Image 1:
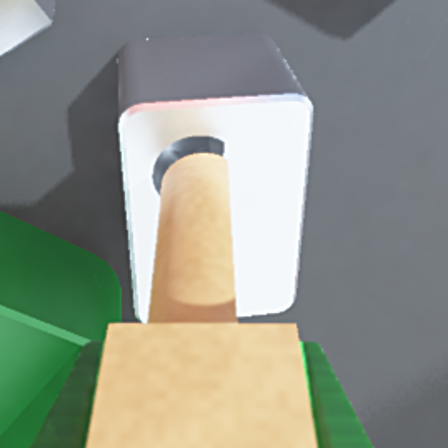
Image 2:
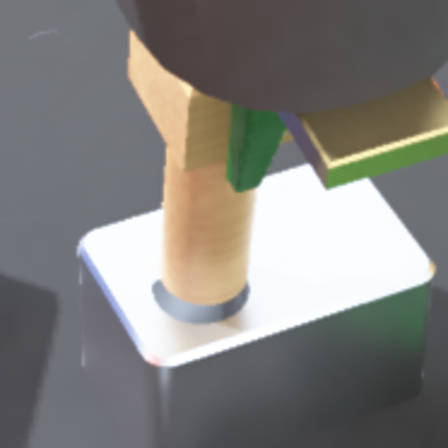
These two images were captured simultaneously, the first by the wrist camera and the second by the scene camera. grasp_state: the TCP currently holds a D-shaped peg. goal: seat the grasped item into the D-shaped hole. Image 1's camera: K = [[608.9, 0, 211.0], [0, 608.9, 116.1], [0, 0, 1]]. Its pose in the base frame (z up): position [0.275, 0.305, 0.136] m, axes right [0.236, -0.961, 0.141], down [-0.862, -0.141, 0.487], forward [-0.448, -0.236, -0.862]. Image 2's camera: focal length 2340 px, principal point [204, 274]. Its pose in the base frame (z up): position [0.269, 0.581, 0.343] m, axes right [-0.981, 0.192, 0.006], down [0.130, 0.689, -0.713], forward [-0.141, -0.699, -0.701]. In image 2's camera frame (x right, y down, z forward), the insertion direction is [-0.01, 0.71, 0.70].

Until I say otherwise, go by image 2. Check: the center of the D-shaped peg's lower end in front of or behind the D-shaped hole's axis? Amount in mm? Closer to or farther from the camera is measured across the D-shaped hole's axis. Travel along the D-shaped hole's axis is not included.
Behind, 1.3 mm

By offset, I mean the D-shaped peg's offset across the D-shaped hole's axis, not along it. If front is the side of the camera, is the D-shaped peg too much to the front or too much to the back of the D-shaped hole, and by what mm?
Too much to the back, 1.3 mm.

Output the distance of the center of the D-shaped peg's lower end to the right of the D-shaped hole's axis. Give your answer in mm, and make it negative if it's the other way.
0.5

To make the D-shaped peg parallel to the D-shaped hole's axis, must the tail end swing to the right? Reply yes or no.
No

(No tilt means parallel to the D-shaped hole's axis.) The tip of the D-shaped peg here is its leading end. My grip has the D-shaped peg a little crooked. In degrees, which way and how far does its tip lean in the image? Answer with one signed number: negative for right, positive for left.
3°

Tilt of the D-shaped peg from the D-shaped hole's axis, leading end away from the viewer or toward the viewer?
Away
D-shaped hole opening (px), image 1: [197, 173]
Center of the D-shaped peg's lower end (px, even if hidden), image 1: [203, 185]
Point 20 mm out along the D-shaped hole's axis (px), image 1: [210, 238]
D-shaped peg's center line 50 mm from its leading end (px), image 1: [202, 412]
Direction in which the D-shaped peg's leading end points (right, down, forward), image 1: [-0.01, -0.49, 0.87]
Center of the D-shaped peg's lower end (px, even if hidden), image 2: [203, 272]
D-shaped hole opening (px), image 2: [201, 288]
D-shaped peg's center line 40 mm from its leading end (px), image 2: [216, 129]
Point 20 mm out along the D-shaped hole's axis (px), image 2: [201, 210]
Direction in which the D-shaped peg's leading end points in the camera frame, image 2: [-0.06, 0.62, 0.78]
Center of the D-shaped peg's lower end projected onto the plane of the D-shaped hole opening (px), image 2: [203, 284]
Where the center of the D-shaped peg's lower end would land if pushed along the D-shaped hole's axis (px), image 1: [201, 177]

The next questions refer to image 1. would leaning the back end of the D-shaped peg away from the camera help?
yes

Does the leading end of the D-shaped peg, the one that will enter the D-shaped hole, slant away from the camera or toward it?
away
